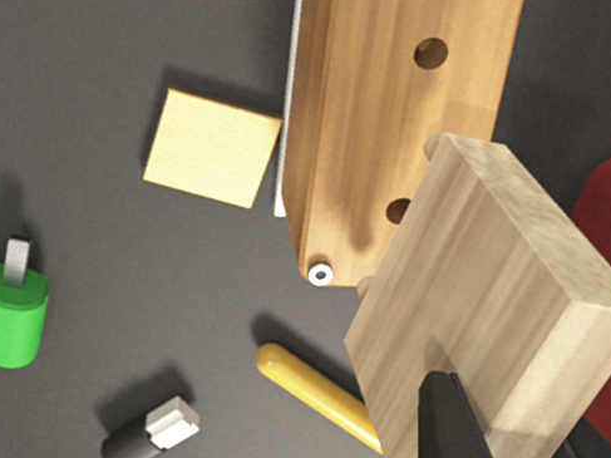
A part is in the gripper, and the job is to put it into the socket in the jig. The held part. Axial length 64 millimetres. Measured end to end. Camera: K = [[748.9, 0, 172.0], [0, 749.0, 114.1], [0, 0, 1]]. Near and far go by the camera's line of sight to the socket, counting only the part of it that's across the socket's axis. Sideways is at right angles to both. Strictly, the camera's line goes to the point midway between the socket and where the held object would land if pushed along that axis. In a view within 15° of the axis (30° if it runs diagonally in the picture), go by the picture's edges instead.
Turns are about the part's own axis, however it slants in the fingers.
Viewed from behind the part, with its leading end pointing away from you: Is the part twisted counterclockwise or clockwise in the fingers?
clockwise
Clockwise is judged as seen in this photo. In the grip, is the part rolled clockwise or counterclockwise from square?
clockwise
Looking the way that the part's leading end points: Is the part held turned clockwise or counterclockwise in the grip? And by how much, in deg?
1.9° clockwise
